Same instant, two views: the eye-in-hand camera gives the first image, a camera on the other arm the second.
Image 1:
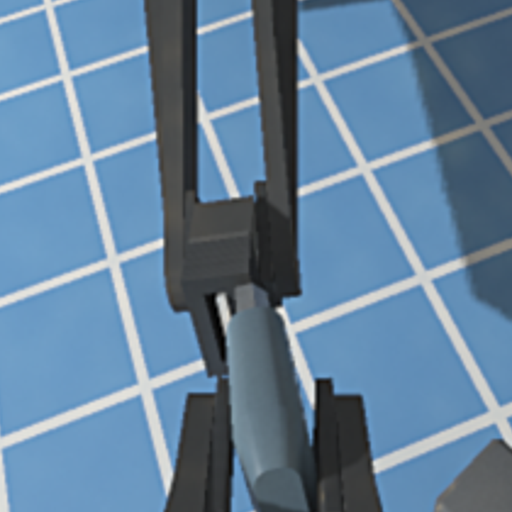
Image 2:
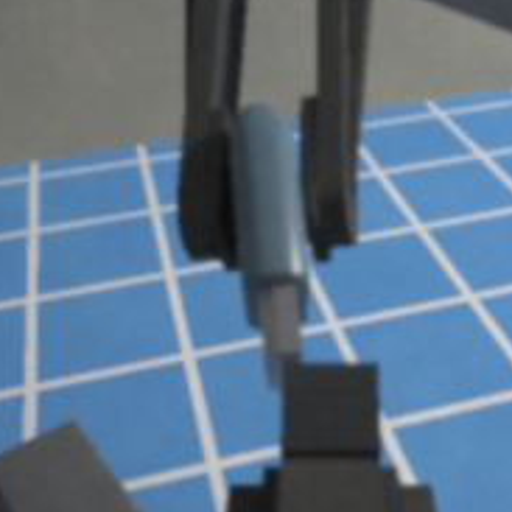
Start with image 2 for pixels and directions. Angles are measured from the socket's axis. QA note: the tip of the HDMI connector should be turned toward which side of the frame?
Left
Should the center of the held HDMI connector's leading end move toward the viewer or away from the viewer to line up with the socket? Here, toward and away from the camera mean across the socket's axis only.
away
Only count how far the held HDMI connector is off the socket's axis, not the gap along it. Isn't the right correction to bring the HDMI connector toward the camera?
No
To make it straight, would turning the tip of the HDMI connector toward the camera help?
Yes
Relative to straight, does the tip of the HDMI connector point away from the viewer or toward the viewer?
away
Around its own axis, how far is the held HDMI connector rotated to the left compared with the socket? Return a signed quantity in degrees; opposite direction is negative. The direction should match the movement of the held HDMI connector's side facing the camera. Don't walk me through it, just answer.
-1
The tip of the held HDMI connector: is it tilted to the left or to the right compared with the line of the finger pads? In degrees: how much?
6 degrees right
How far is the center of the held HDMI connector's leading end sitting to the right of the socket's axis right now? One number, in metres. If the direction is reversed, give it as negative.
-0.0056
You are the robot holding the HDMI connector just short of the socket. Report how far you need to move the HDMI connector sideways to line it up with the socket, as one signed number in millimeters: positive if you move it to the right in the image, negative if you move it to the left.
+5.6 mm
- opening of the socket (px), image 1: [227, 327]
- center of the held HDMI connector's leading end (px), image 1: [258, 321]
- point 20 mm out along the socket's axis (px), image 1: [218, 426]
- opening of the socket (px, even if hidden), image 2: [330, 398]
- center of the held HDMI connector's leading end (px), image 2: [284, 375]
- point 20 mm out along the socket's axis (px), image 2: [329, 256]
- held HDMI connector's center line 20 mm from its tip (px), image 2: [269, 228]
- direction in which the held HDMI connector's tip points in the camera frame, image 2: [0.12, 0.86, -0.49]
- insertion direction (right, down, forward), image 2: [0.00, 0.81, -0.59]
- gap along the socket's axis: 0.0020 m
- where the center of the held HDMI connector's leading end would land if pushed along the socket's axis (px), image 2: [283, 391]
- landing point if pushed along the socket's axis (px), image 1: [258, 312]
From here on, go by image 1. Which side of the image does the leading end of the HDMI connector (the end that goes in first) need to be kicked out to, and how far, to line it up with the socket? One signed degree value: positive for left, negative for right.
-5°
